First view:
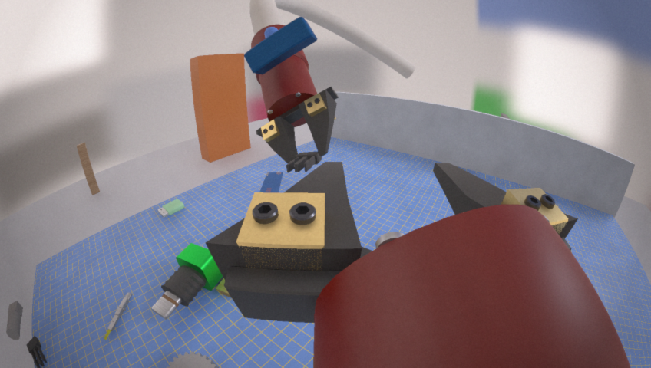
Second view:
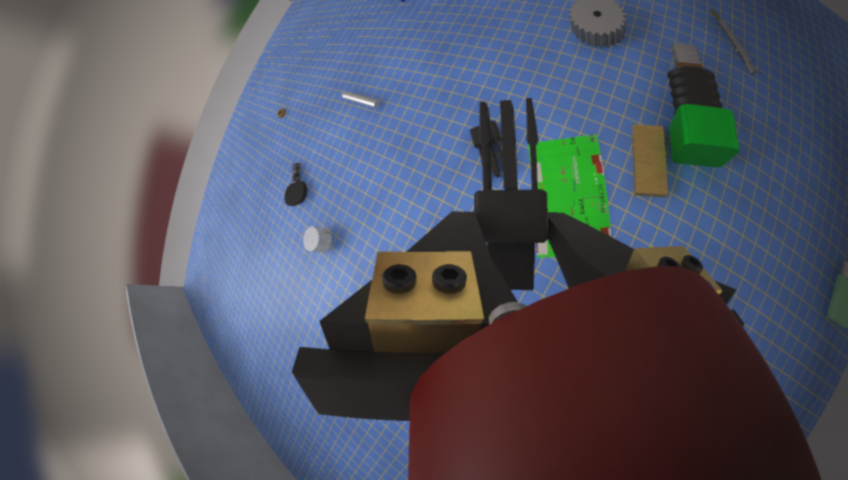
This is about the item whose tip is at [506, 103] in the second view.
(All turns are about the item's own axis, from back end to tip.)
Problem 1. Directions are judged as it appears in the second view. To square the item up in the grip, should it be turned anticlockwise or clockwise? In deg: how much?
clockwise, 22°

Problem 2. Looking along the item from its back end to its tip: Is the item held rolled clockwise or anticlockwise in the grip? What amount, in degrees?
anticlockwise, 22°

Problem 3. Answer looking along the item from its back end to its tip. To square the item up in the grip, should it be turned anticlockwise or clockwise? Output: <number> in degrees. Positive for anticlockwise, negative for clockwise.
-22

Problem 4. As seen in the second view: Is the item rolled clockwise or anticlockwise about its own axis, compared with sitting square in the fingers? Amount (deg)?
anticlockwise, 22°
